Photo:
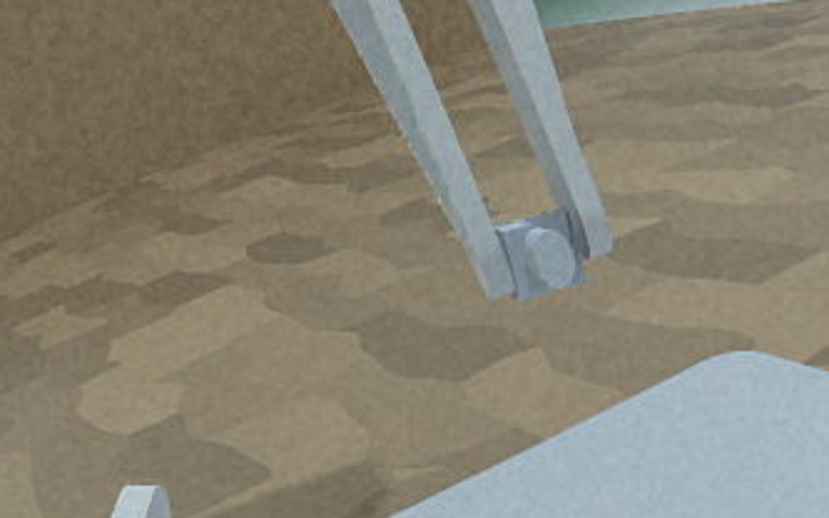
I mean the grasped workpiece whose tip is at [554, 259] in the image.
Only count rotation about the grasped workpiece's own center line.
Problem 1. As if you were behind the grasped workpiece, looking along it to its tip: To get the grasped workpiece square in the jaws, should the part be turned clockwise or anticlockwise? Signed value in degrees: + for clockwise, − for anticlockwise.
7
